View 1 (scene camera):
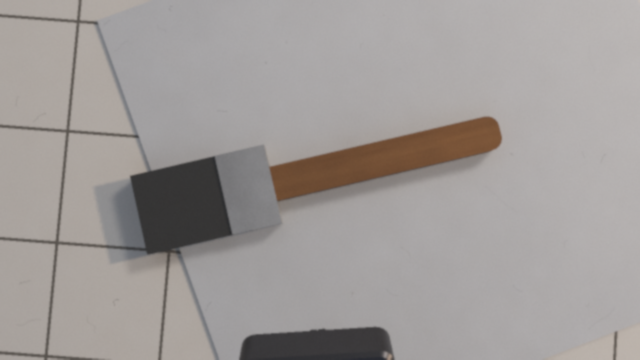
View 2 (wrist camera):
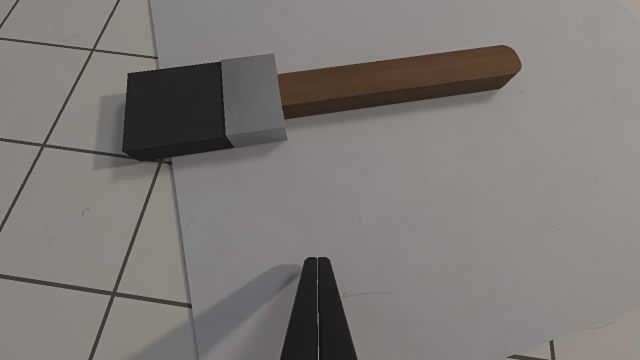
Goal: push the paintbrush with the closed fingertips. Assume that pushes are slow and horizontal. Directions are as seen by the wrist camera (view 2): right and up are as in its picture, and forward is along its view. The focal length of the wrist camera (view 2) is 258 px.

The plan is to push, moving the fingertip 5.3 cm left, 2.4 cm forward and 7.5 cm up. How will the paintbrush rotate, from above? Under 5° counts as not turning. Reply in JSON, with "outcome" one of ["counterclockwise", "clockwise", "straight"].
{"outcome": "clockwise"}
